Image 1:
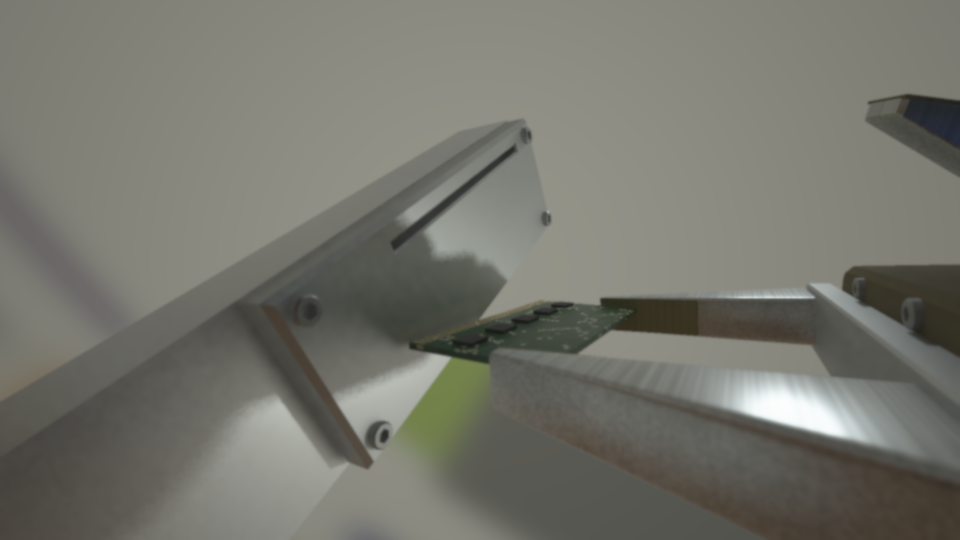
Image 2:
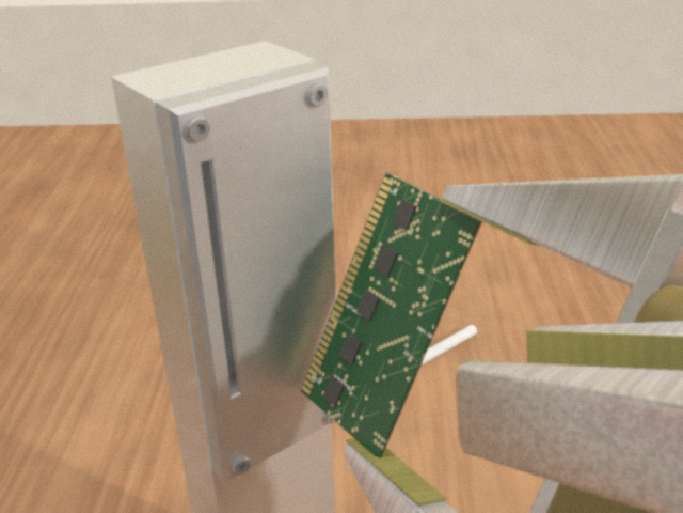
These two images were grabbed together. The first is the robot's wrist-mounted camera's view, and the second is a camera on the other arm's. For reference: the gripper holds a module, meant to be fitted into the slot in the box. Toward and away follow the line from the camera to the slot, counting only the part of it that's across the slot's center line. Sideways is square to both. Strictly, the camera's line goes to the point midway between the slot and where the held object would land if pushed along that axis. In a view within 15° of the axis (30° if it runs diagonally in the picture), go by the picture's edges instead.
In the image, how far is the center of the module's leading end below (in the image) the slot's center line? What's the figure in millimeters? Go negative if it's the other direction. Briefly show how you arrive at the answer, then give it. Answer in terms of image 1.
Leading end at (489, 319), slot at (468, 187)
Gap along the axis ≈ 2.0 mm
Pushed straight in, it lands at (483, 318)
Its miss has a component of 132.0 px down in the image
Scale that way ≈ 3.28 px/mm
Offset = 132.0 / 3.28 = 40.2 mm
So: 40.2
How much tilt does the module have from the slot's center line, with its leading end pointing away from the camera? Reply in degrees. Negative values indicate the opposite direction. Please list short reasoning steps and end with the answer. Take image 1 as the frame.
If it were straight, the module would be seen about 59° from end-on
It's seen about 58° from end-on
Its tail end leans 59 - 58 = 1° towards the camera, so its leading end points away from the camera
So: 1
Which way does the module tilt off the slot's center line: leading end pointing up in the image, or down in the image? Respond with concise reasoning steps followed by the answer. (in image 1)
Leading end at (489, 319)
30 mm back along its center line: (582, 330)
If it were straight, that would be at (583, 325)
The difference has a component of 3.8 px down in the image
At about 3.67 px/mm, that's 3.8 / 3.67 = 1.0 mm
Its tail end leans asin(1.0 / 30) = 2° that way, so its leading end points up in the image
So: Up
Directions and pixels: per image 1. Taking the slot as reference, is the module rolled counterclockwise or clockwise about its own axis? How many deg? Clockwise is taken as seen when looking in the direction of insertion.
28° clockwise
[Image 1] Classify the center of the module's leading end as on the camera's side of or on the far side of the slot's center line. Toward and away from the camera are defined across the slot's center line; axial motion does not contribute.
Far side
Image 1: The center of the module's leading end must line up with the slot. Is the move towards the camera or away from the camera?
Towards
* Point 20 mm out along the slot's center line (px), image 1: (529, 178)
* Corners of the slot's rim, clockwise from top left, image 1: (394, 241), (514, 145), (516, 151), (398, 249)
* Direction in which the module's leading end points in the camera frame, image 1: [-0.83, -0.03, 0.55]
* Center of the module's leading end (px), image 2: (342, 285)
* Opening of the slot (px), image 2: (222, 289)
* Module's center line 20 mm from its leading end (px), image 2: (388, 316)
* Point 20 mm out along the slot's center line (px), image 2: (264, 323)
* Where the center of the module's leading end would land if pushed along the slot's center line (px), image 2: (338, 282)
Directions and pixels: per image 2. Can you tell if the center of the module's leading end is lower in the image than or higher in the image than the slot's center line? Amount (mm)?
20.7 mm higher
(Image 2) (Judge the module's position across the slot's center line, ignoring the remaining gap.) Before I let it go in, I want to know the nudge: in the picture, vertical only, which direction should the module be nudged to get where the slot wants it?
Down
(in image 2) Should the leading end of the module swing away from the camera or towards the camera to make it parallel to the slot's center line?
Away
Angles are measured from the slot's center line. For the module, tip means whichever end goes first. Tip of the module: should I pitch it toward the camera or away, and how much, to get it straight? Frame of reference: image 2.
Away, 2°
